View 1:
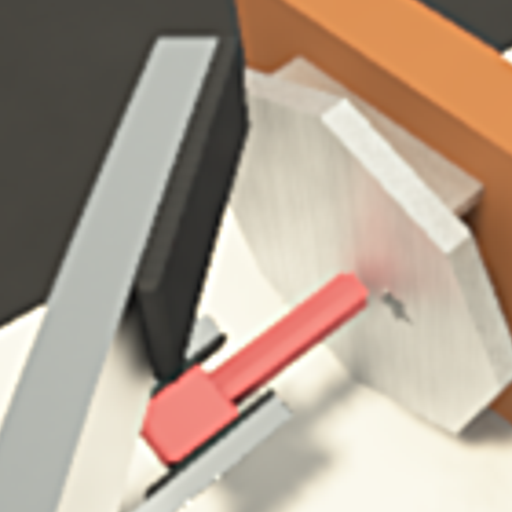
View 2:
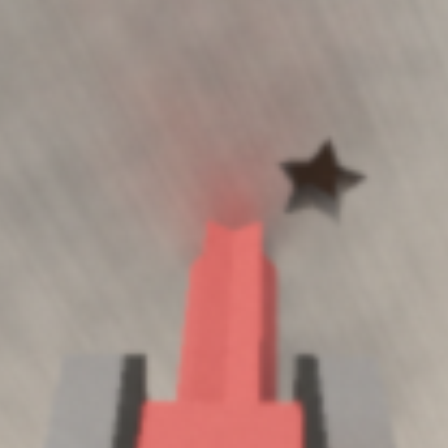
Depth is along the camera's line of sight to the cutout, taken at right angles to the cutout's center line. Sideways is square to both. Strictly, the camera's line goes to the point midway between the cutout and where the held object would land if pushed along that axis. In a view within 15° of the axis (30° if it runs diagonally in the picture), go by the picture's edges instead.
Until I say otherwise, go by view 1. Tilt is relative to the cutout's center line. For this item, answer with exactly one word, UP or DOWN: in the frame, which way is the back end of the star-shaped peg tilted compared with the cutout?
UP
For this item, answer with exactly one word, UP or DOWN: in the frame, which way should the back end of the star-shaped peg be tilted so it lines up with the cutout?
DOWN
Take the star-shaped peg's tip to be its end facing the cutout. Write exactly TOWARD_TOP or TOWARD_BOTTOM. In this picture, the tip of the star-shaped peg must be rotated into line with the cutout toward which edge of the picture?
TOWARD_TOP
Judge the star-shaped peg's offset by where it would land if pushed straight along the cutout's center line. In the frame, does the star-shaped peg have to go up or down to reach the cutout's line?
It has to go down in the frame.
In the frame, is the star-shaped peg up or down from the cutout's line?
It's up from the line in the frame.
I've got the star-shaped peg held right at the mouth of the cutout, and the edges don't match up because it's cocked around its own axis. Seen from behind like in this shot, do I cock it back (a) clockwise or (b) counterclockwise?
b
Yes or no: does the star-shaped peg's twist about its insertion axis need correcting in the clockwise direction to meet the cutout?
No
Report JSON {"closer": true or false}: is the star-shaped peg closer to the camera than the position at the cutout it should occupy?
{"closer": false}
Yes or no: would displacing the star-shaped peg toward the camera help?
Yes
